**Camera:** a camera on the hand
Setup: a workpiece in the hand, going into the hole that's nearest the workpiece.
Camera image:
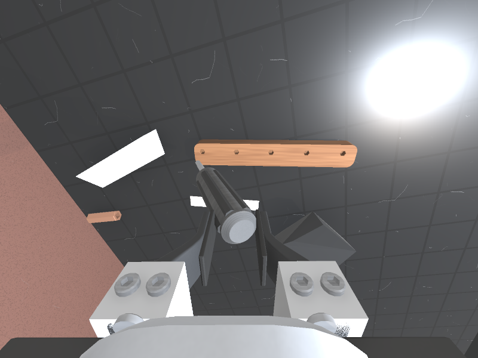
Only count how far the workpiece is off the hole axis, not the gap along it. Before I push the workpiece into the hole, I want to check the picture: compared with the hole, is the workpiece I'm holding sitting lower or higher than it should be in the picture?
lower

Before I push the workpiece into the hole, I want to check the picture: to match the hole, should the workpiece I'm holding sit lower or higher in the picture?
higher

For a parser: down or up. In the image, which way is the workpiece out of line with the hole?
down

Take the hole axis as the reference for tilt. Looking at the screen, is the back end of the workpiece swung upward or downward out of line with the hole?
upward

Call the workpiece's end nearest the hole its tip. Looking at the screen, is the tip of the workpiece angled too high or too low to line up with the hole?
Too low

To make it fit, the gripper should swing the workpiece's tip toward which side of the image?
Right

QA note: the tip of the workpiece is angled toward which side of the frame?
Left
